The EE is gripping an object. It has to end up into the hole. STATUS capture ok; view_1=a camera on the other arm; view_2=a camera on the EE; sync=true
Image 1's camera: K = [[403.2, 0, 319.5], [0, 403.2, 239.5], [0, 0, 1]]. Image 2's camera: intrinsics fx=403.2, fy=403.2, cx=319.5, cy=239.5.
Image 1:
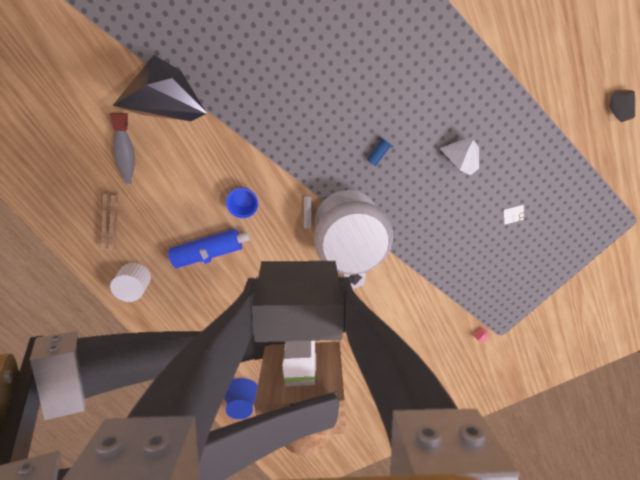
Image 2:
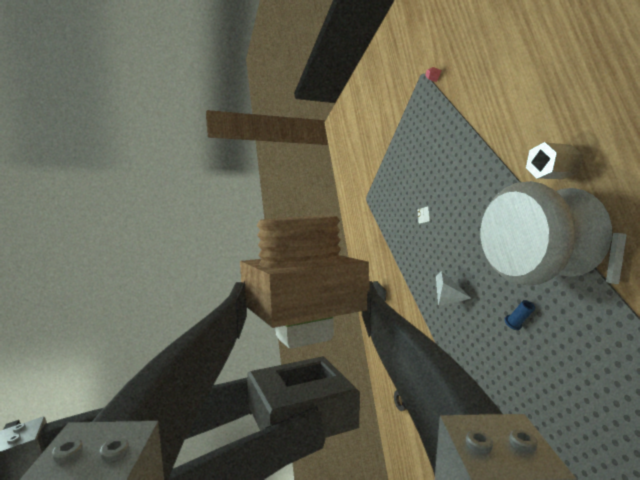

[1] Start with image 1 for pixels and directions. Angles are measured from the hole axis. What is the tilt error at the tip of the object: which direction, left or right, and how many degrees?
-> Left, 4°

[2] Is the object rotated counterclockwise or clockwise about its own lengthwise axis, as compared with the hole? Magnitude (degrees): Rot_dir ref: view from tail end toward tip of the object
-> 2° counterclockwise

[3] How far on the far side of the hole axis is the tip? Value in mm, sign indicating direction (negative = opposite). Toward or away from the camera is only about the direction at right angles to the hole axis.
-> -1.9

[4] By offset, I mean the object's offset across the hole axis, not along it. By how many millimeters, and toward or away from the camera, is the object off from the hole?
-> 1.9 mm toward the camera.

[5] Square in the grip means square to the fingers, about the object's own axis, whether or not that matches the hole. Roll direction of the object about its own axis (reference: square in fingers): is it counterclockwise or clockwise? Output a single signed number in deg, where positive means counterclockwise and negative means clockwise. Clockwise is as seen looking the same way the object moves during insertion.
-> 24
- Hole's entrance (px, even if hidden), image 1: (308, 310)
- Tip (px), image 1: (298, 345)
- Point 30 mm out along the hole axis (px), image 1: (308, 360)
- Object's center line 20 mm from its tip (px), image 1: (301, 377)
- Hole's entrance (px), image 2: (305, 373)
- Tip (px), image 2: (304, 340)
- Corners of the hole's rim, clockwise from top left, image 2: (277, 370), (320, 361), (333, 375), (287, 385)
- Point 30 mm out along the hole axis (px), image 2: (304, 312)
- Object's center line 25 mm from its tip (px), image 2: (302, 285)
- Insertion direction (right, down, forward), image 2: [0.01, 0.99, 0.16]
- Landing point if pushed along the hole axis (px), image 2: (305, 378)
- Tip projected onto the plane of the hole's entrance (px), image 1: (298, 313)

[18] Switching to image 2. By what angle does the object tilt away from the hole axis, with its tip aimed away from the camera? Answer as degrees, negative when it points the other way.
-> -3
